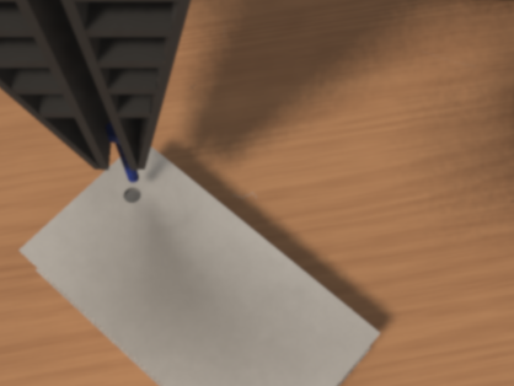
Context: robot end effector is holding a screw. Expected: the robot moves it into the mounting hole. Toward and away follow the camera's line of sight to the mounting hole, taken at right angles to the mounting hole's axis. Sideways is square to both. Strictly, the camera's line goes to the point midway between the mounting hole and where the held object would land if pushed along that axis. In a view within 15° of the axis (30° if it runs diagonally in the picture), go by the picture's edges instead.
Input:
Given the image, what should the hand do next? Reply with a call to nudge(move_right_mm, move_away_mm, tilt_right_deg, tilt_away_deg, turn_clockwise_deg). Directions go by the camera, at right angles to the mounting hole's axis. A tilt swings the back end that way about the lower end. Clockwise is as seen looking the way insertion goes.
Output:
nudge(-1.8, -0.3, 0, 0, 0)
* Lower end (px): (133, 177)
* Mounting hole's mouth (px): (132, 195)
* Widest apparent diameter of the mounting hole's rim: 18 px
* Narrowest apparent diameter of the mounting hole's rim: 15 px
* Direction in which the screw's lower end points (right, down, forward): [0.00, 0.40, 0.92]
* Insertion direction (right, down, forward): [0.00, 0.40, 0.92]
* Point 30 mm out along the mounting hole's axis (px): (110, 136)
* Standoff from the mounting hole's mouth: 8.0 mm
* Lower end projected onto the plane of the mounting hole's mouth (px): (138, 191)
